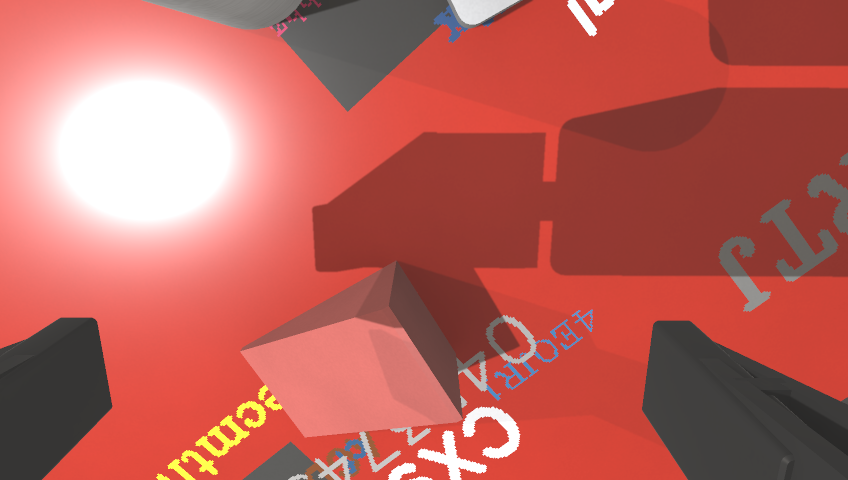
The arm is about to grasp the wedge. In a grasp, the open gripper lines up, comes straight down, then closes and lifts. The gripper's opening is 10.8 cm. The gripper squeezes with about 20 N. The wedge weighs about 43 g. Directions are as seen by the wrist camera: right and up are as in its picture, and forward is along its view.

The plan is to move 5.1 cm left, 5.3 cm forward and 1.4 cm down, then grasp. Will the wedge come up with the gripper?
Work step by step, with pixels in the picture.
Open fingertips: (40, 369) and (402, 371)
Their height above the table: 2.0 cm
Way in: a finger hits the wedge at (427, 371).
Answer: No.
